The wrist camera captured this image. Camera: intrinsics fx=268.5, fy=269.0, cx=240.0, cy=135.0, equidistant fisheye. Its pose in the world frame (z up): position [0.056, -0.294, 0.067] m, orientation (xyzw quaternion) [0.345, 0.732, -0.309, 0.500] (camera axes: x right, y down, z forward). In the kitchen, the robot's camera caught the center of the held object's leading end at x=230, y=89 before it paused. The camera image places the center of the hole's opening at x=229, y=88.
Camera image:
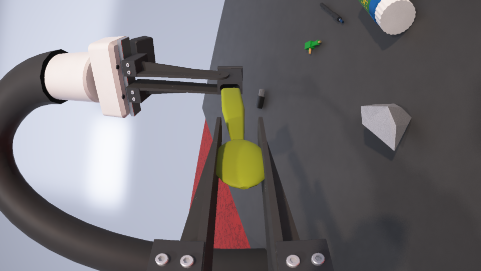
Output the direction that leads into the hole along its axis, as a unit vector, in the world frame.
[0.00, -0.98, -0.18]
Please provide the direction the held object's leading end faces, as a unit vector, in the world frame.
[0.08, -0.99, -0.14]
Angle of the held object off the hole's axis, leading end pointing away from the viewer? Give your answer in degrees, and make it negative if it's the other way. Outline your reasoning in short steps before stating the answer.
Leading end at x=230, y=89
50 mm back along its center line: x=233, y=113
If it were straight, that would be at x=230, y=118
The difference has a component of 4.8 px toward the viewer
At about 1.27 px/mm, that's 4.8 / 1.27 = 3.8 mm
Its rear end leans asin(3.8 / 50) = 4° that way, so its leading end points away from the viewer
Final answer: +4
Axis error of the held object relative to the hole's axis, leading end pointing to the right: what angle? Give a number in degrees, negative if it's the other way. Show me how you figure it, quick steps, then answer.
Leading end at x=230, y=89
50 mm back along its center line: x=233, y=113
If it were straight, that would be at x=230, y=118
The difference has a component of 3.7 px to the right
At about 1.45 px/mm, that's 3.7 / 1.45 = 2.6 mm
Its rear end leans asin(2.6 / 50) = 3° that way, so its leading end points to the left
Final answer: -3
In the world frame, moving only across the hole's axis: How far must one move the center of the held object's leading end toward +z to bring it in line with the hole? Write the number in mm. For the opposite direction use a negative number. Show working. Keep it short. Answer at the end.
Move to the right ≈ -0.5 mm, along [-0.23, 0.17, -0.96]
Move away from the viewer ≈ 3.5 mm, along [0.97, 0.04, -0.22]
z: -0.5 × -0.96 + 3.5 × -0.22 = -0.3 mm
Final answer: -0.3
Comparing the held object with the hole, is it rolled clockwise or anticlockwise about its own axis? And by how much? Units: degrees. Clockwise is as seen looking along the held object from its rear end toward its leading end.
0°
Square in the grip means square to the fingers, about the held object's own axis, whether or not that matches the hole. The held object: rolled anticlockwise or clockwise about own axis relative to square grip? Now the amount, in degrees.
0°
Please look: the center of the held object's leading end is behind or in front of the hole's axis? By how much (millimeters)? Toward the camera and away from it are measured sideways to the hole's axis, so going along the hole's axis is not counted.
3.5 mm in front
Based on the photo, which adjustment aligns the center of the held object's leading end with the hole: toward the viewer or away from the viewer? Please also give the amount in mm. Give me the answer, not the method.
3.5 mm away
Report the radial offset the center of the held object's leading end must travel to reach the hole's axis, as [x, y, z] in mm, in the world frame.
[3.5, 0.0, -0.3]
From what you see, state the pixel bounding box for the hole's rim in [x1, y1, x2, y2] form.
[219, 84, 239, 92]
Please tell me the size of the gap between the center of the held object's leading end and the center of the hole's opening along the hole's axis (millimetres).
11.6
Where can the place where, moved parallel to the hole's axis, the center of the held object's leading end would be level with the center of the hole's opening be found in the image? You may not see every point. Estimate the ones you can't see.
x=230, y=84
